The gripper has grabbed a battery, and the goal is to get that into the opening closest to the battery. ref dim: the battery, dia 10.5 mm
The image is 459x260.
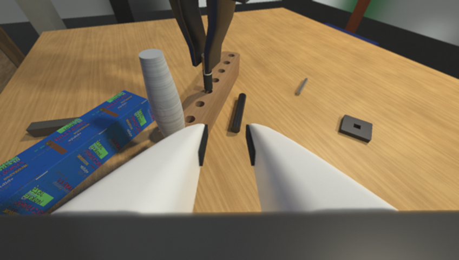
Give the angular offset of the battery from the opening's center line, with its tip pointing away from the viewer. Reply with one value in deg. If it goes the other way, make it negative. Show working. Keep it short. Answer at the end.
If it were straight, the battery would be seen about 57° from end-on
It's seen about 49° from end-on
Its top leans 57 - 49 = 8° toward the viewer, so its tip points away from the viewer
Final answer: +8
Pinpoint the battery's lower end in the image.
(208, 88)
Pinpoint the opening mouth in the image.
(208, 91)
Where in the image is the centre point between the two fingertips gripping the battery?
(206, 63)
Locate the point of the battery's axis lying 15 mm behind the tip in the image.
(207, 78)
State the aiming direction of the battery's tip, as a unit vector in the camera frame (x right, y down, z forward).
[-0.04, 0.58, 0.81]
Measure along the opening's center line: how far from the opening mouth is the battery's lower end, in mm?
4.1 mm
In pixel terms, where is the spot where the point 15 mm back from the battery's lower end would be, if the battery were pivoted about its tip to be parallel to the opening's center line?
(207, 77)
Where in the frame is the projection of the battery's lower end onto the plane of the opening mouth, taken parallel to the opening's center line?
(208, 91)
